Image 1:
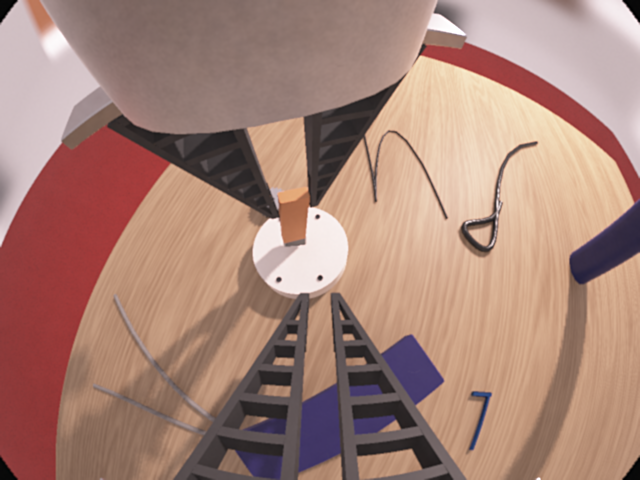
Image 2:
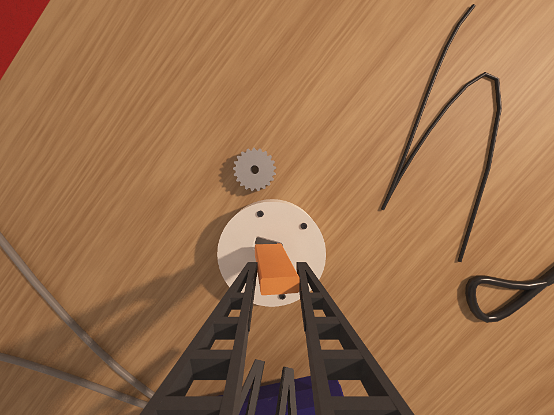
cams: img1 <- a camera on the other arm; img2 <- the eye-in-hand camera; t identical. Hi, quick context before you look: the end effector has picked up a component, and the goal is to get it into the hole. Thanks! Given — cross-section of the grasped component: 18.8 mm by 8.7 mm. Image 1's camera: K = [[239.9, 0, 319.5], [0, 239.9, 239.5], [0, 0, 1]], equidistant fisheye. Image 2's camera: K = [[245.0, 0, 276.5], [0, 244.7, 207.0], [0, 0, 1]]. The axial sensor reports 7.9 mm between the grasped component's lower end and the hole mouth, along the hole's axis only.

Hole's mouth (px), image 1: (293, 240)
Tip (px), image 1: (293, 236)
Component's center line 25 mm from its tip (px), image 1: (293, 219)
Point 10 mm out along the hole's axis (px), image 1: (291, 235)
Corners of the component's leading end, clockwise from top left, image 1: (280, 234), (303, 228), (306, 238), (283, 243)
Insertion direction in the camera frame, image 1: [0.05, 0.45, 0.89]
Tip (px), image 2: (268, 250)
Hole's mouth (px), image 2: (267, 246)
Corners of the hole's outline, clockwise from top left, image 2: (256, 237), (281, 244), (278, 255), (253, 248)
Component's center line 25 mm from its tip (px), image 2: (272, 263)
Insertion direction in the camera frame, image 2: [0.00, -0.13, 0.99]
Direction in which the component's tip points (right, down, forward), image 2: [-0.14, -0.16, 0.98]
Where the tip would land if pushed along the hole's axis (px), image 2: (268, 246)
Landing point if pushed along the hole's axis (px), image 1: (294, 240)
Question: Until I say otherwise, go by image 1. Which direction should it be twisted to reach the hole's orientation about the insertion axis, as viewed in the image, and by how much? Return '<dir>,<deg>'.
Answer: clockwise,16
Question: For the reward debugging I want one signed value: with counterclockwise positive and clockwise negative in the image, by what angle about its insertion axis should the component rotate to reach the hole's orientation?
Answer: -16°
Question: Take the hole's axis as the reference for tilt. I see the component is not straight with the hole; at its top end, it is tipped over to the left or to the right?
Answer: It is tipped to the right.
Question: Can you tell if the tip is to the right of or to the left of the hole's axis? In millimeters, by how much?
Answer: Right, 1 mm
